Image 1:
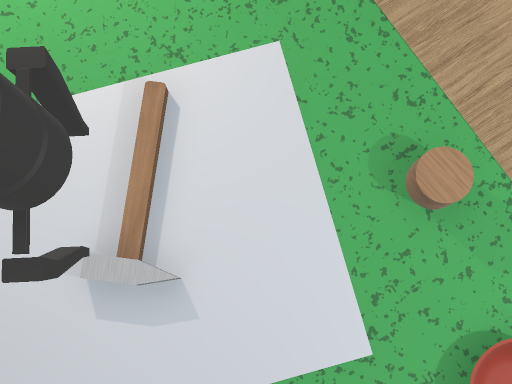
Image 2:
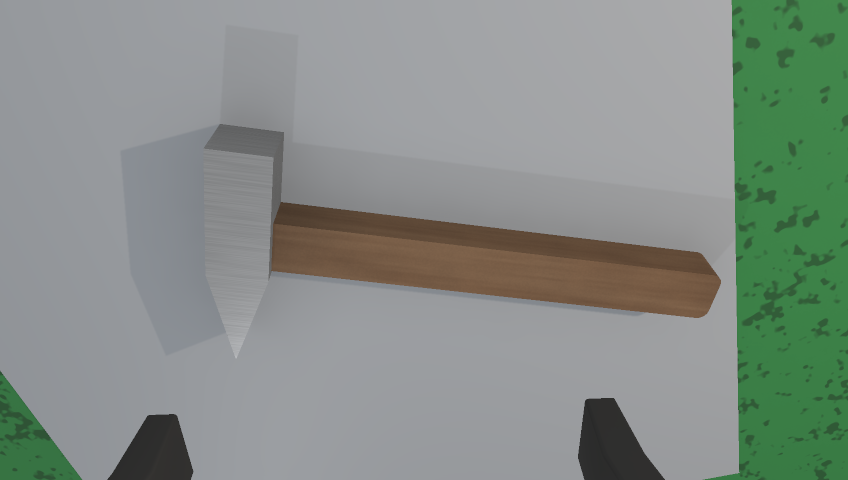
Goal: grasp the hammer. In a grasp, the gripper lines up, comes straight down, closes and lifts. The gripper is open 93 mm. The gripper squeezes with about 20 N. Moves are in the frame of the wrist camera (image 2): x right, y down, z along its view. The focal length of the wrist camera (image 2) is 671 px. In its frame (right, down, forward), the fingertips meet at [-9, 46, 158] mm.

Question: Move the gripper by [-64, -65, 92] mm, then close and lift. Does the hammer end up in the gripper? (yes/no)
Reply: yes

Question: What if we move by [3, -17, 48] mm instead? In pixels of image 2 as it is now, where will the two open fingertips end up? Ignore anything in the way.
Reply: [250, 341] and [554, 330]

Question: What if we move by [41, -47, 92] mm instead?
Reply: [383, 243] and [632, 234]

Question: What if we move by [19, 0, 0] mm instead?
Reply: [267, 444] and [662, 429]

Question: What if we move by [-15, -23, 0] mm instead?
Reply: [121, 346] and [516, 332]

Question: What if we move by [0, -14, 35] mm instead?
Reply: [229, 359] and [552, 347]
